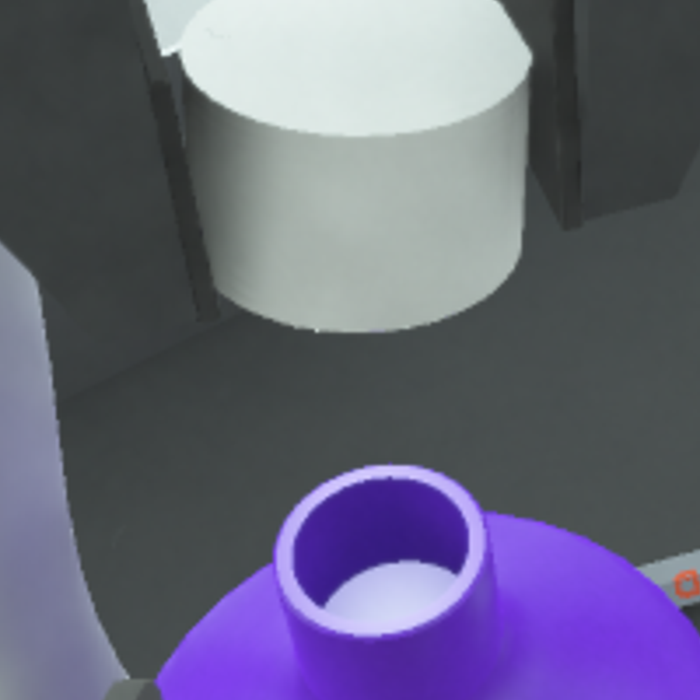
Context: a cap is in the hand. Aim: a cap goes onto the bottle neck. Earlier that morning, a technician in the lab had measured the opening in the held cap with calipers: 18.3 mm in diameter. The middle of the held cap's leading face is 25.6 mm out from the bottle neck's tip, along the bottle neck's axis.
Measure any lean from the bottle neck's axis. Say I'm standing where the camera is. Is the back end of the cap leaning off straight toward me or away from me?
Away

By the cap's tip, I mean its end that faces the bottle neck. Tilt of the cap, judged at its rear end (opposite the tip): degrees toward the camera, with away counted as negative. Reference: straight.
-9°

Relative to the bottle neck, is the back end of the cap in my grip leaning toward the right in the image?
Yes

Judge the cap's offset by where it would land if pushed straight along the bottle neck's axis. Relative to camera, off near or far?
Far

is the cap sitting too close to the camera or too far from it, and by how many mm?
too far from the camera, 6.4 mm
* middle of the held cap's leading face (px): x=357, y=237
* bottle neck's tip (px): x=380, y=547
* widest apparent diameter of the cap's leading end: 330 px
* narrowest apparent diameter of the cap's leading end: 185 px
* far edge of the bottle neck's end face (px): x=364, y=465
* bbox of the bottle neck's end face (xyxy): [272, 462, 489, 638]
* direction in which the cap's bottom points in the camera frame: [-0.06, 0.83, 0.56]
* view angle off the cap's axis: 56 deg
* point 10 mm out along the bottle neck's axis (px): x=361, y=461
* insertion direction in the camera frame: [0.07, 0.71, 0.70]
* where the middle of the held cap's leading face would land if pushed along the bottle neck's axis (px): x=404, y=473
